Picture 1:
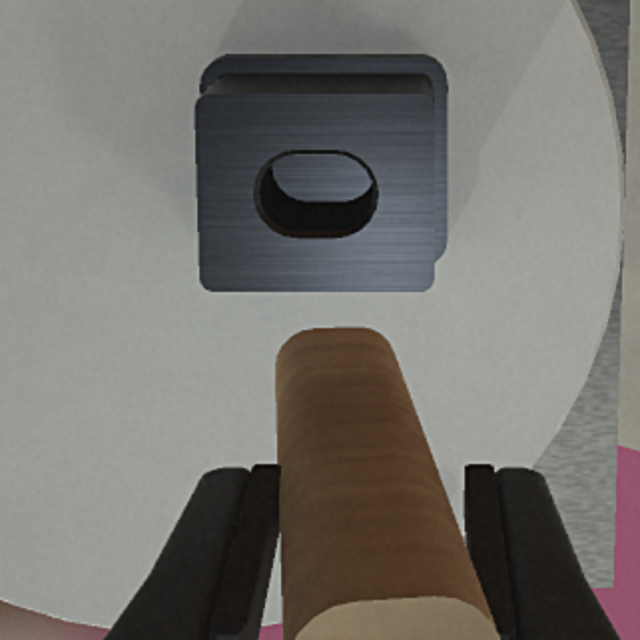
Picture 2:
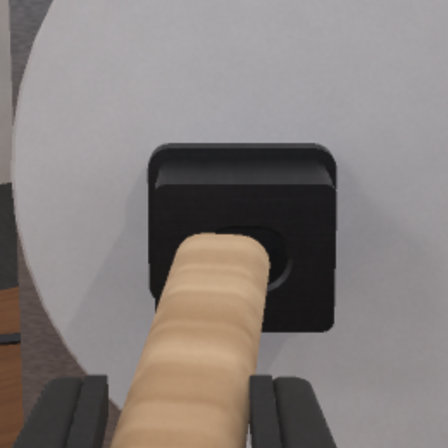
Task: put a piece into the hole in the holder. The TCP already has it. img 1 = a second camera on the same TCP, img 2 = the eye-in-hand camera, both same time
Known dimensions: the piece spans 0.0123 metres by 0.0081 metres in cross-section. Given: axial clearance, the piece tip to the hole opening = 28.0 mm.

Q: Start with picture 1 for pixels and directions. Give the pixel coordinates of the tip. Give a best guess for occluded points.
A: (335, 366)
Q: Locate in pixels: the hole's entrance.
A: (315, 194)
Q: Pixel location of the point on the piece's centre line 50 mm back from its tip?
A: (385, 618)
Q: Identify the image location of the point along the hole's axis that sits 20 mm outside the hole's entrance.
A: (301, 244)
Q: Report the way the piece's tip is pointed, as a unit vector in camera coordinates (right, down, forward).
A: [-0.12, -0.06, 0.99]
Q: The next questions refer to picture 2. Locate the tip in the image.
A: (222, 262)
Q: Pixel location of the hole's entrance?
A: (245, 259)
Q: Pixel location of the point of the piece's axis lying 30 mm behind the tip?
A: (189, 402)
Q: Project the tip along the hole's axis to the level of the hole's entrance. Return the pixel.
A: (219, 198)
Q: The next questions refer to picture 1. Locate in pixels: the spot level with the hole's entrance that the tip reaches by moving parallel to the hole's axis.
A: (349, 274)
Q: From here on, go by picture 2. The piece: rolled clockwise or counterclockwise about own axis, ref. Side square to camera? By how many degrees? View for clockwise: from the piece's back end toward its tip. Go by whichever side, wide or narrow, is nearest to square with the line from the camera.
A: counterclockwise, 12 deg
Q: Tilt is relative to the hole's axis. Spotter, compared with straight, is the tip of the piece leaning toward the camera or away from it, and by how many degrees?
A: Toward the camera, 5°
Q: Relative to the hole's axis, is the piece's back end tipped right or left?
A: left
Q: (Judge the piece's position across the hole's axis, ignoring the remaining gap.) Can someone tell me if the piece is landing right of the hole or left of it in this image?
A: It's landing left of it.
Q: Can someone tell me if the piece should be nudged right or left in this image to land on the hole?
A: It should be nudged right.
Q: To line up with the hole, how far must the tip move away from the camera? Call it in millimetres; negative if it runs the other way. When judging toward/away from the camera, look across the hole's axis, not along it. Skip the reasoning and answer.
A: 10.5
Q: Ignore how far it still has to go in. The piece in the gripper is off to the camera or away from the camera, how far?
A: To the camera, 10.5 mm.
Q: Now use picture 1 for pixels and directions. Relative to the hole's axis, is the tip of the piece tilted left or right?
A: left
